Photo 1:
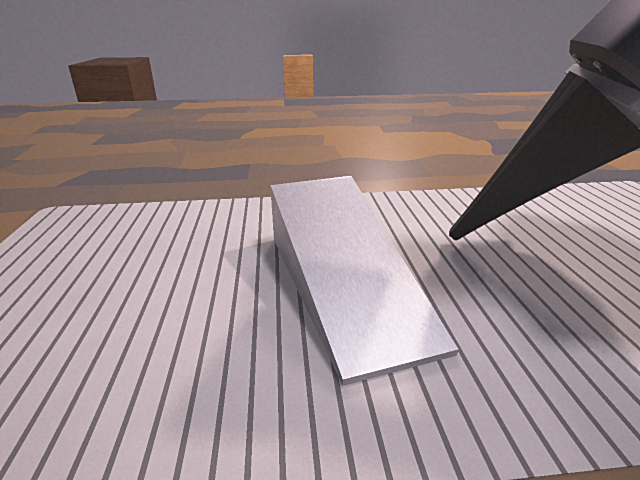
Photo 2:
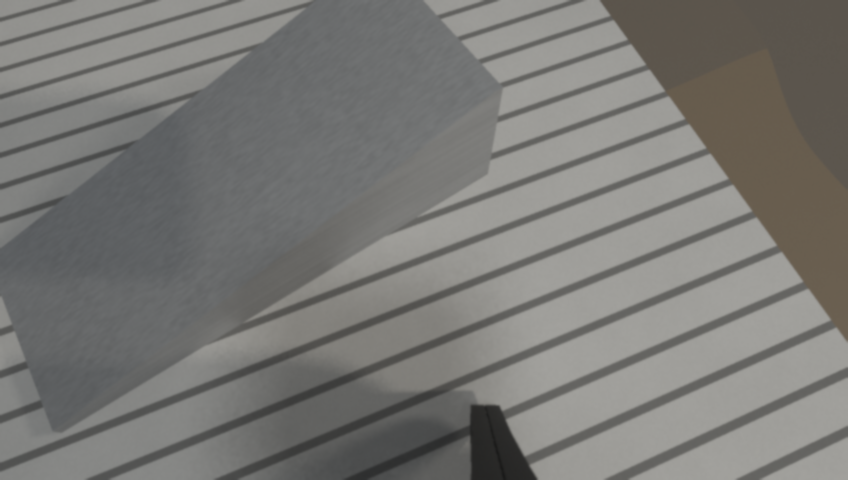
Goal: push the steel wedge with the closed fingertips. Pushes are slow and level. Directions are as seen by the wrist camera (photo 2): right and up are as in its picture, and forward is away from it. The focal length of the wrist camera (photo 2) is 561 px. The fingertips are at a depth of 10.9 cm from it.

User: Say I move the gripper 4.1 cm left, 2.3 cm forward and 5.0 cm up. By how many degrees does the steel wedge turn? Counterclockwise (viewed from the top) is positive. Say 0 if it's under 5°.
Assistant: 0

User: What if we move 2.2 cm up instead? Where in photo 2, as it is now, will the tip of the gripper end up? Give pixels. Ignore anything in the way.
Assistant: (484, 302)

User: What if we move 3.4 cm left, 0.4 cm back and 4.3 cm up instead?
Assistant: (303, 189)

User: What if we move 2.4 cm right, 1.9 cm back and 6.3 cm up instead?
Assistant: (648, 61)

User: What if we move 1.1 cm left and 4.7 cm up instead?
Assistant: (425, 171)
